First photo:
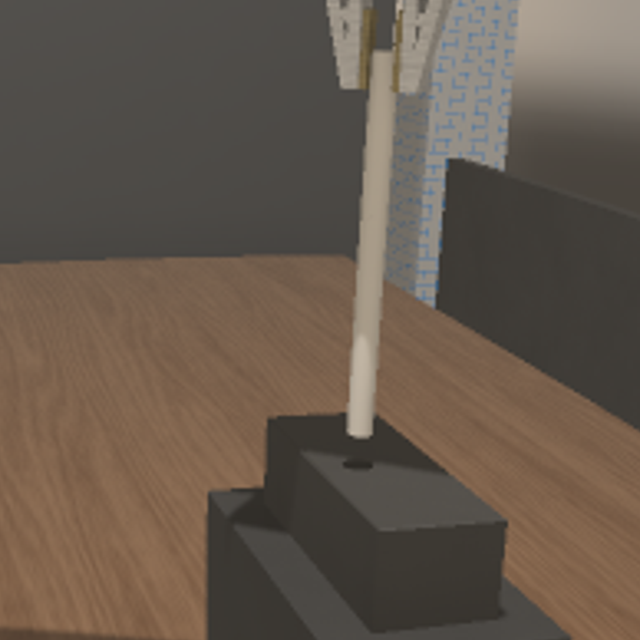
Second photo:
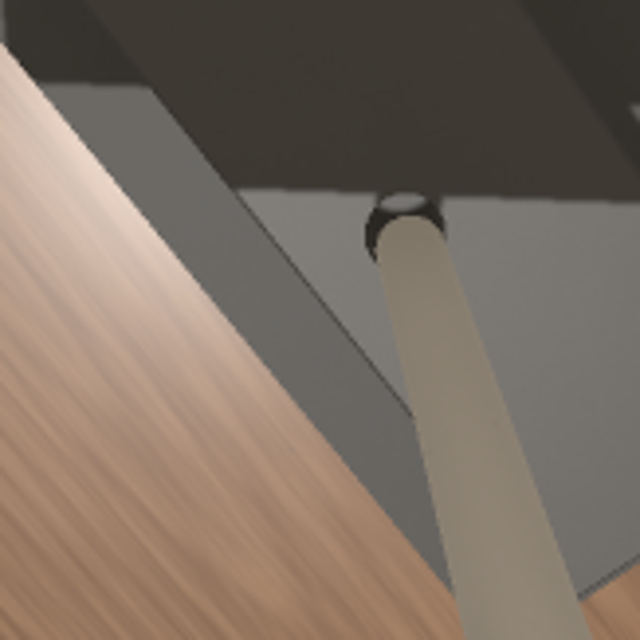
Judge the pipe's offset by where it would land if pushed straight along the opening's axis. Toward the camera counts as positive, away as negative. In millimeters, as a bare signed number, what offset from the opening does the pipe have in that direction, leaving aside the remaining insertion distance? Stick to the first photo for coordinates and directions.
-0.7

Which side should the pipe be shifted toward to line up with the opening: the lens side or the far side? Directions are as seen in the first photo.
the lens side

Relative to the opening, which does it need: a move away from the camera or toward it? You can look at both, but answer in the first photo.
toward
